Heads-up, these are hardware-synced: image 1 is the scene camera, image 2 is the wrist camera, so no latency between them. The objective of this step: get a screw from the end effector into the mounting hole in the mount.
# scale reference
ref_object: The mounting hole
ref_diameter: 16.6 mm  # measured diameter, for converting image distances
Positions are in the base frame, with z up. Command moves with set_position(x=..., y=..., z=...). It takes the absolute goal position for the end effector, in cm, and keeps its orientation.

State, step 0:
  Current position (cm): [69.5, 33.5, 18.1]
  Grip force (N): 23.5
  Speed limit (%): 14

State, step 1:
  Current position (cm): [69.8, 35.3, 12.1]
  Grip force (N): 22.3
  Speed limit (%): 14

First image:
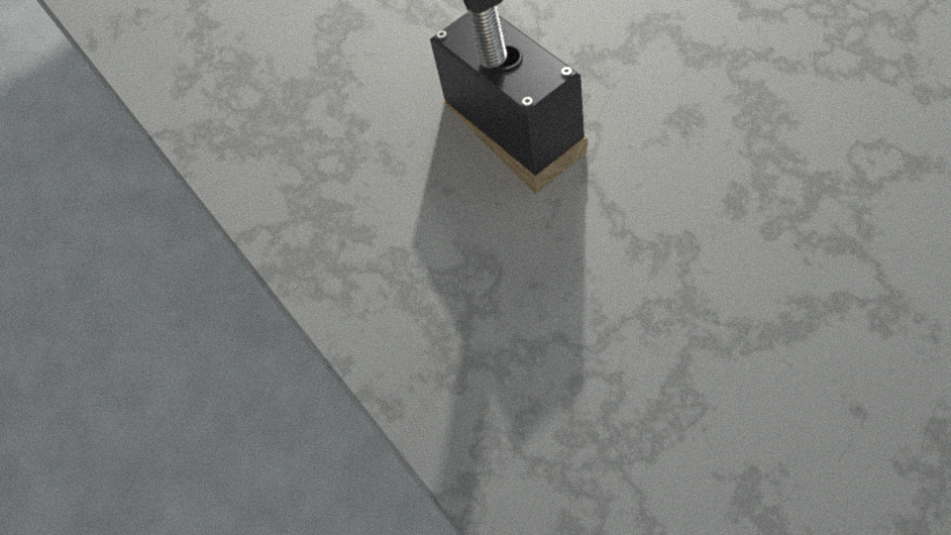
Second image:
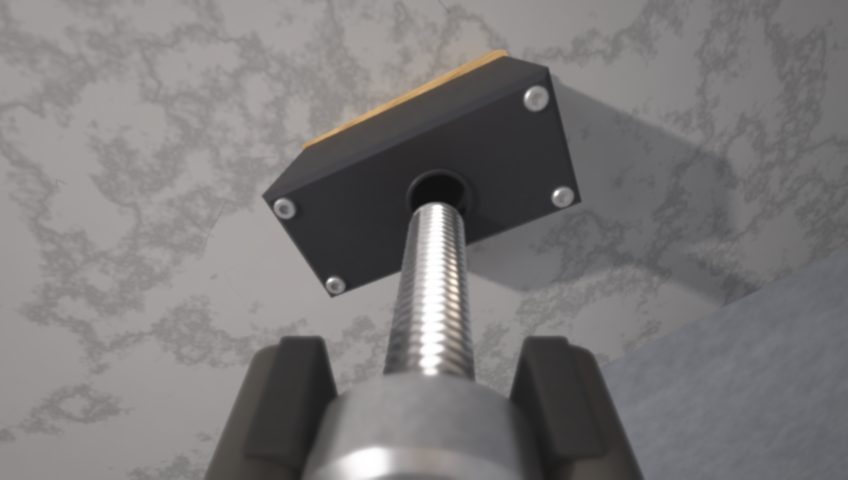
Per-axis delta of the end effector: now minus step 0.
[0.3, 1.8, -6.0]
